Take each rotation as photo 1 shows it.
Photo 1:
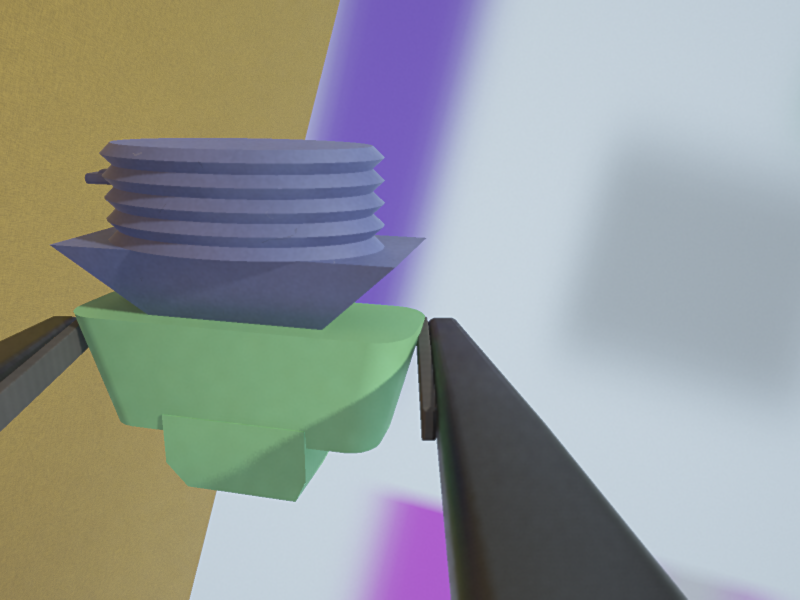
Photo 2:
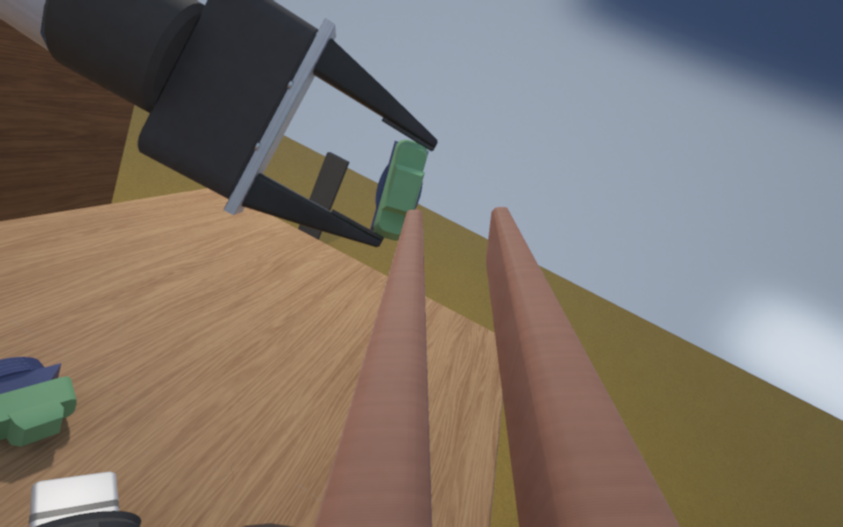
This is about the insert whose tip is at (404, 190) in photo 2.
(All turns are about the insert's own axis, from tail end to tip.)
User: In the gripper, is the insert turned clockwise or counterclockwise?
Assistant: clockwise
